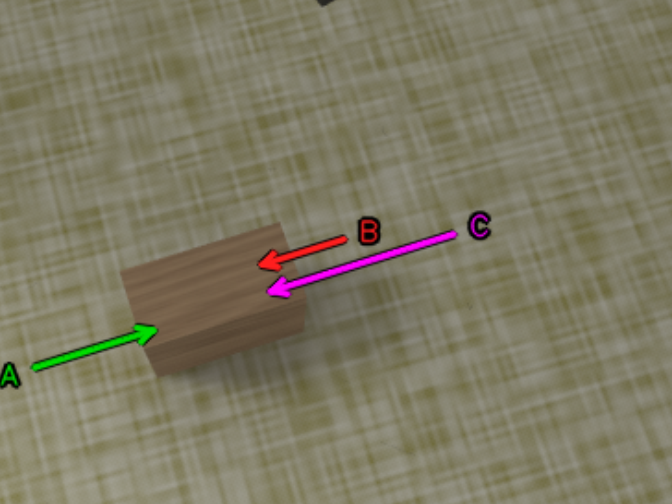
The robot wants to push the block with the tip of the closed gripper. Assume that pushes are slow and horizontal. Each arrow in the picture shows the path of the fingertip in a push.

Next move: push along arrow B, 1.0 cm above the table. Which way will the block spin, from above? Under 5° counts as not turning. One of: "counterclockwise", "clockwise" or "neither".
counterclockwise
